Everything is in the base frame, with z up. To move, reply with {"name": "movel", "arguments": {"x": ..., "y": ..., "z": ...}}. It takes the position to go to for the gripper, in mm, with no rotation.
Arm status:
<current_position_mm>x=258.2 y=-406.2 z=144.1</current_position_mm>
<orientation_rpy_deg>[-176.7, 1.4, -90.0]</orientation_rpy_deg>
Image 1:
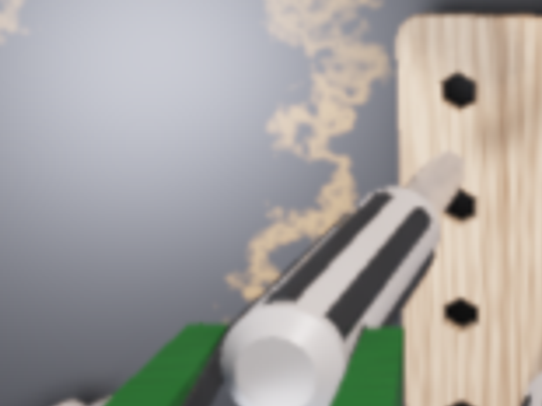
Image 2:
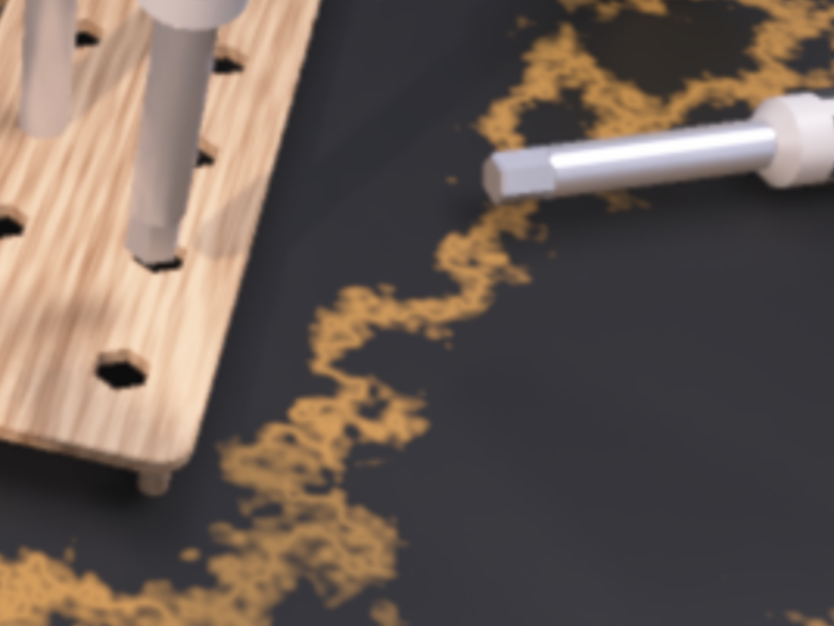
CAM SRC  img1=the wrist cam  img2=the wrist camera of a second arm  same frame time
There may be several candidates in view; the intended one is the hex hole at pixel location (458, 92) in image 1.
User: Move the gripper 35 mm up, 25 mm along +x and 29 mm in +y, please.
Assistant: {"name": "movel", "arguments": {"x": 283.2, "y": -377.2, "z": 179.1}}
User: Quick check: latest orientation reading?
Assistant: [-176.7, 1.4, -90.0]
